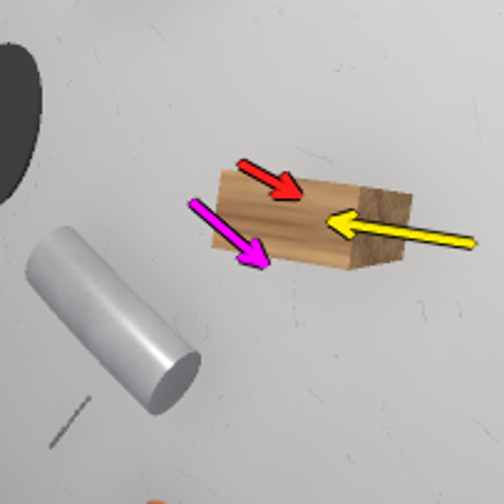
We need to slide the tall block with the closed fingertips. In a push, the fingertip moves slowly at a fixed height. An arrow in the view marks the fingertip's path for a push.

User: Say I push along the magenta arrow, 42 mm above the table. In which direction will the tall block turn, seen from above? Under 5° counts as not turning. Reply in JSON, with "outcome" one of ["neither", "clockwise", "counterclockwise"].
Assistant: {"outcome": "counterclockwise"}
